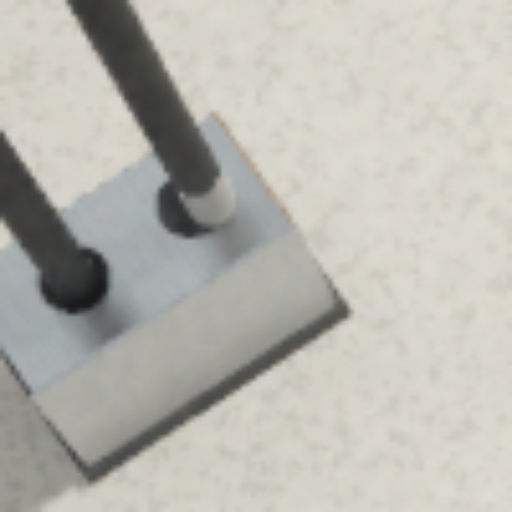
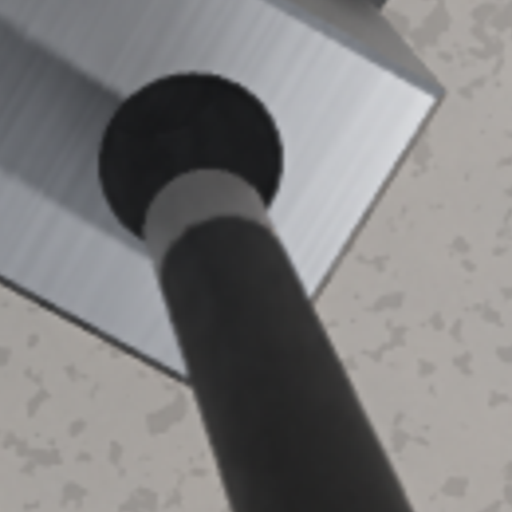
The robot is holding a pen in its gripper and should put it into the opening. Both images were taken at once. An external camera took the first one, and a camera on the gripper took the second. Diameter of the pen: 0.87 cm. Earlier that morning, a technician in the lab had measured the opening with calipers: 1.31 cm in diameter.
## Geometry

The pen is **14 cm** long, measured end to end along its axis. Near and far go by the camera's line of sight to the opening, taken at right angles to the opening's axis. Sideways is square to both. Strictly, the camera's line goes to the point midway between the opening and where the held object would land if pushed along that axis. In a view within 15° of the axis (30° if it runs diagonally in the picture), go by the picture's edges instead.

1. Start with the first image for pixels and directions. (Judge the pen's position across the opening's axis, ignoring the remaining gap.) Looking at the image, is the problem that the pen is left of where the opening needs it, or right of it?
It's right of it.
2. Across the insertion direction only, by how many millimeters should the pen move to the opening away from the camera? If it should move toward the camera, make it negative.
+3 mm
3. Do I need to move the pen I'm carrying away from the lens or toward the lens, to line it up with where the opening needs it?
I need to move it away from the lens.
